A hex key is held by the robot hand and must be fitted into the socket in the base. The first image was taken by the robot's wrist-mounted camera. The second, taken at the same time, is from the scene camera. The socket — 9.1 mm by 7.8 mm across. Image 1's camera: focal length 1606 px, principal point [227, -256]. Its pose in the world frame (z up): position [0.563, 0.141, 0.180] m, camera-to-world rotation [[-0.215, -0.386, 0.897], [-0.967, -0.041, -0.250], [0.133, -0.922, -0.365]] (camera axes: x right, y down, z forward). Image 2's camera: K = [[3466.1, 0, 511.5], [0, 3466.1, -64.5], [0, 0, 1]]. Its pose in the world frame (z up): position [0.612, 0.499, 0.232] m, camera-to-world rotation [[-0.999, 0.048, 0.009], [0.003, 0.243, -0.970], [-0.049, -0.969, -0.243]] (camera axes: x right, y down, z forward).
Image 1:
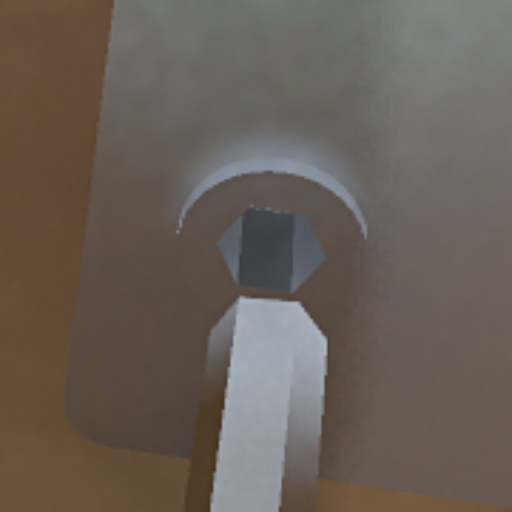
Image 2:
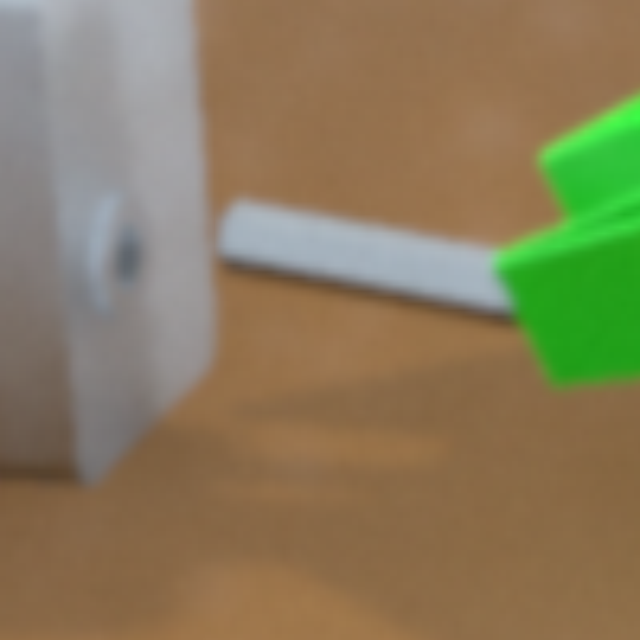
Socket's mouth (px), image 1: [271, 250]
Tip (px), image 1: [269, 330]
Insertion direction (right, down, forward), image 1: [0.06, -0.36, 0.93]
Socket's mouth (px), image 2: [128, 256]
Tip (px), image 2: [228, 235]
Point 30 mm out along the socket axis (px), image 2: [364, 268]
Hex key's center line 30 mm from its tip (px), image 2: [466, 282]
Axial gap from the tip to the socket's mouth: 13 mm
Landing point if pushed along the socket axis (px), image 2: [125, 230]
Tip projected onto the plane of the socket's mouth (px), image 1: [275, 216]
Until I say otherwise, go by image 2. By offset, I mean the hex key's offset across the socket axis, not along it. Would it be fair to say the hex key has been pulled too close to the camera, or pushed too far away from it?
pulled
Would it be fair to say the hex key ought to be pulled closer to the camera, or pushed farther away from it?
pushed
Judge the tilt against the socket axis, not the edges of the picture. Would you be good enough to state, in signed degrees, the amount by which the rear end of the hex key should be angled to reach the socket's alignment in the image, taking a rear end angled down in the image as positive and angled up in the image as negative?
-8°
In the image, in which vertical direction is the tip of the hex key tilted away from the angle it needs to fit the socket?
Up
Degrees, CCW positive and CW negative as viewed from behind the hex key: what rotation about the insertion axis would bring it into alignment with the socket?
-8°
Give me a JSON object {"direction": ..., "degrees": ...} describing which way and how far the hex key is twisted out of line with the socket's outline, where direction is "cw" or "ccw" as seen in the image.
{"direction": "ccw", "degrees": 8}
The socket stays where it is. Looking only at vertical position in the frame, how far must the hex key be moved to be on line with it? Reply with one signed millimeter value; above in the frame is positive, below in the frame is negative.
-3 mm
